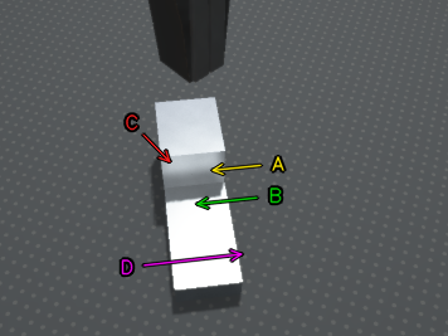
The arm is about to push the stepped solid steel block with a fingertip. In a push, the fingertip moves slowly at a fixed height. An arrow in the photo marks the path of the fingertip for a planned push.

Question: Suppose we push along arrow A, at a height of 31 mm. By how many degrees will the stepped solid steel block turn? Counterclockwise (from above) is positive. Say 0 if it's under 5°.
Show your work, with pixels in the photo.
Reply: The push goes from [260, 165] to [213, 170].
In the photo, it goes mostly left.
The center of mass is at [193, 180]. Projected to the push's height, it's at [193, 171].
The push's line passes through the center of mass.
Pushing left, through the center of mass, slides it with almost no turn.
Answer: 0
